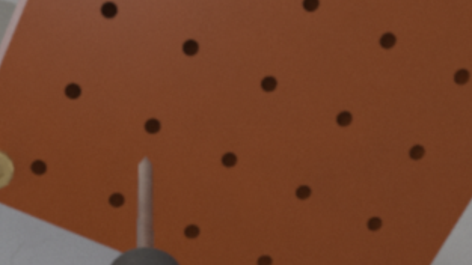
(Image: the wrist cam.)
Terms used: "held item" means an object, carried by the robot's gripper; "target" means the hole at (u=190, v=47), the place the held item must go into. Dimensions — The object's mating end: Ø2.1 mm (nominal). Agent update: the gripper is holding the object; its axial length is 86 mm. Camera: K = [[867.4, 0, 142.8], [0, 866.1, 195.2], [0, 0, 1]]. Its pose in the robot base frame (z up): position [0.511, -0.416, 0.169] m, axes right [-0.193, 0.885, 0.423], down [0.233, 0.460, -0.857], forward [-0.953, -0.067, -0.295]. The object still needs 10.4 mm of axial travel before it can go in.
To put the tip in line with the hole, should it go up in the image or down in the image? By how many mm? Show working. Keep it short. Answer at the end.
Tip at [145, 157], hole at [190, 47]
Gap along the axis ≈ 10.4 mm
Pushed straight in, it lands at [142, 138]
Its miss has a component of 89.7 px down in the image
Scale that way ≈ 6.14 px/mm
Offset = 89.7 / 6.14 = 14.6 mm
Answer: 14.6 mm up
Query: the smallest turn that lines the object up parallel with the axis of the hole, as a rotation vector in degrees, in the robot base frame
[2, -9, -1]
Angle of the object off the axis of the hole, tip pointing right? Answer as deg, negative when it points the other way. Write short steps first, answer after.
Tip at [145, 157]
20 mm back along its center line: [145, 226]
If it were straight, that would be at [153, 205]
The difference has a component of 7.9 px left
At about 7.69 px/mm, that's 7.9 / 7.69 = 1.0 mm
Its tail end leans asin(1.0 / 20) = 3° that way, so its tip points right
Answer: 3
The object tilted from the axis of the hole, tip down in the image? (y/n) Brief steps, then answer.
Tip at [145, 157]
20 mm back along its center line: [145, 226]
If it were straight, that would be at [153, 205]
The difference has a component of 21.8 px down in the image
At about 7.15 px/mm, that's 21.8 / 7.15 = 3.0 mm
Its tail end leans asin(3.0 / 20) = 9° that way, so its tip points up in the image
Answer: no
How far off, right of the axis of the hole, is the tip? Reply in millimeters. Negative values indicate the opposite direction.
-7.6
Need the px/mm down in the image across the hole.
6.4
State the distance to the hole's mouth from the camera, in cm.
13.8 cm
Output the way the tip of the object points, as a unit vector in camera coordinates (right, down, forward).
[0.00, -0.49, 0.87]
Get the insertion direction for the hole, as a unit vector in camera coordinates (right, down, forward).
[-0.05, -0.35, 0.94]
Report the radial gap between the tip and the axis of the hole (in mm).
16.5
